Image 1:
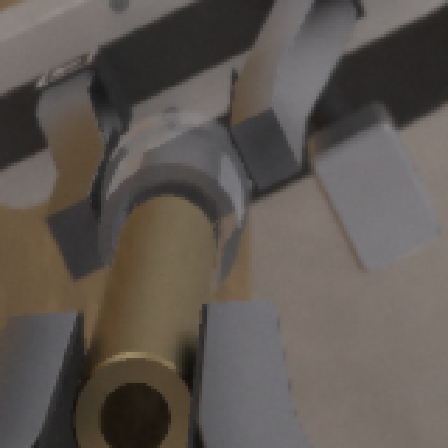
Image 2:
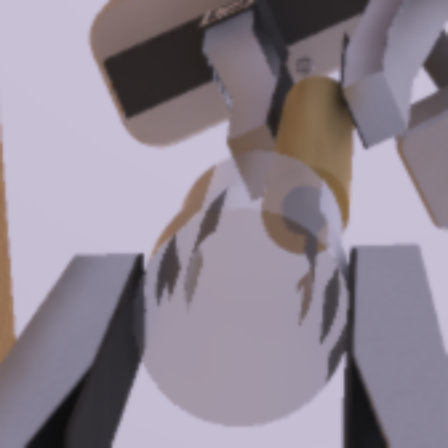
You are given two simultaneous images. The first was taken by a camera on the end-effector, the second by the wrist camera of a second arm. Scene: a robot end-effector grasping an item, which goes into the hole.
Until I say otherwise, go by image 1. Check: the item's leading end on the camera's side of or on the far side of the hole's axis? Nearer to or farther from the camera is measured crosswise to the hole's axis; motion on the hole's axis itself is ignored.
camera's side

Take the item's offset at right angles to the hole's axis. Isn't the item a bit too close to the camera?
Yes
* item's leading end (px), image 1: [166, 245]
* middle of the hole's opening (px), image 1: [168, 235]
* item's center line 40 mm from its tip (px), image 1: [142, 378]
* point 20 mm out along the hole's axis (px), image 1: [159, 287]
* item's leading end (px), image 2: [305, 210]
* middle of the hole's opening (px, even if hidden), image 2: [259, 235]
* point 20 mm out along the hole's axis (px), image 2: [270, 181]
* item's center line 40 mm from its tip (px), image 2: [316, 126]
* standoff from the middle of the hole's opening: 26.2 mm
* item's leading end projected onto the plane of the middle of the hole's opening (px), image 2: [295, 284]
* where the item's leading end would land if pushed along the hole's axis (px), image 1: [178, 183]

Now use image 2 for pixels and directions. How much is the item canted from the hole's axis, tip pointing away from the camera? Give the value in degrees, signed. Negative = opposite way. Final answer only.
0
